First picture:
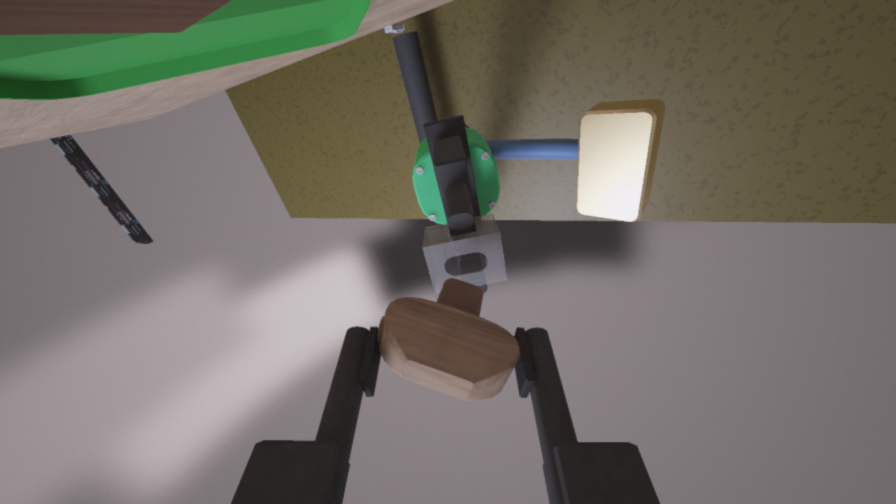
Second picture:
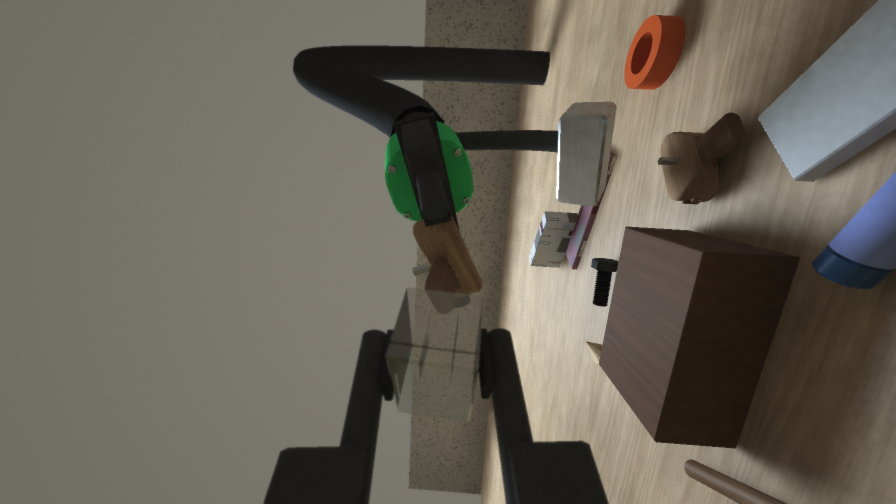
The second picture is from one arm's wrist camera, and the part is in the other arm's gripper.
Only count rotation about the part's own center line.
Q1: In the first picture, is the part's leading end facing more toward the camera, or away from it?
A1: away
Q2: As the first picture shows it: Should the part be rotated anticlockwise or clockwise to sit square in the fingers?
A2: anticlockwise
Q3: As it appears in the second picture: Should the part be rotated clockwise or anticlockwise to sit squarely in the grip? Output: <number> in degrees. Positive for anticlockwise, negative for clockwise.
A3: -14
